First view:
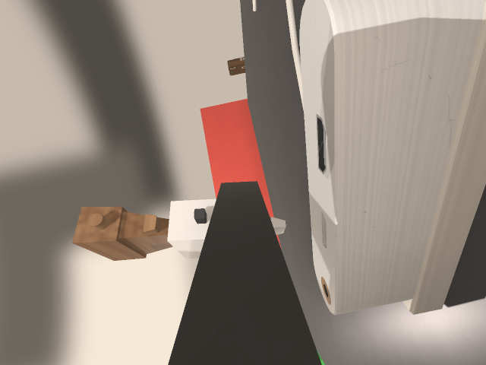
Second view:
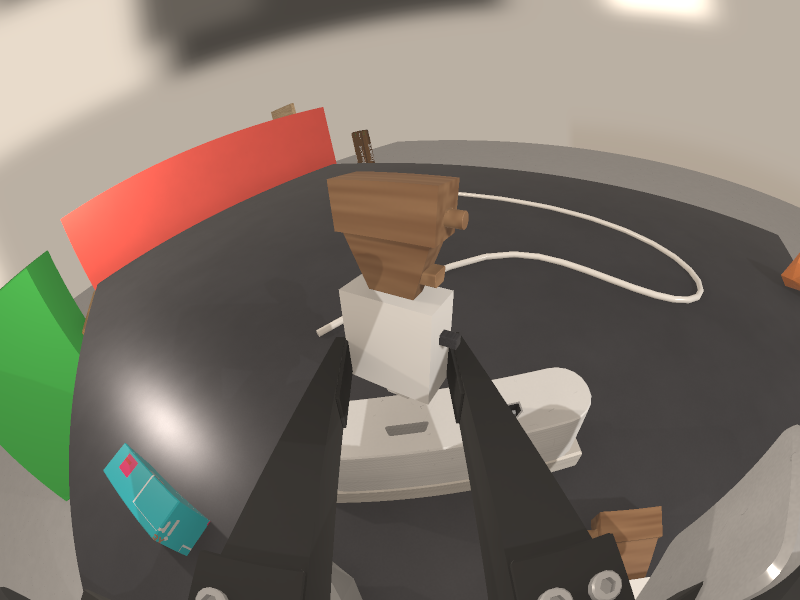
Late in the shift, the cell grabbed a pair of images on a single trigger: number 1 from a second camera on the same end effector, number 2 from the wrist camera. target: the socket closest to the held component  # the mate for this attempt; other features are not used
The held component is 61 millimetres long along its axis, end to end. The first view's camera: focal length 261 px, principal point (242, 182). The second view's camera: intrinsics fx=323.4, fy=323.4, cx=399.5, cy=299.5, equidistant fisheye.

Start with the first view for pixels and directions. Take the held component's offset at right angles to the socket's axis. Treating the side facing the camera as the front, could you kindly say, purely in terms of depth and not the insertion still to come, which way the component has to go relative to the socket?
Toward the front

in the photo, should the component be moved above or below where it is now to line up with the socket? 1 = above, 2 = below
2

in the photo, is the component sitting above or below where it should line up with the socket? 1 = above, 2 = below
1

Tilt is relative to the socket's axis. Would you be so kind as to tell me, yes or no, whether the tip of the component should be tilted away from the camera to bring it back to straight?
No

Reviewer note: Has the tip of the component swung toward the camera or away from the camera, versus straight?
The tip has swung 3° away from the camera.

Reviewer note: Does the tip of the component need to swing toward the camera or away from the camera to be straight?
The tip needs to swing 3° toward the camera.

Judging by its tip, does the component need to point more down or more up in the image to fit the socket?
up

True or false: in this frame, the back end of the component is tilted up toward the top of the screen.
True
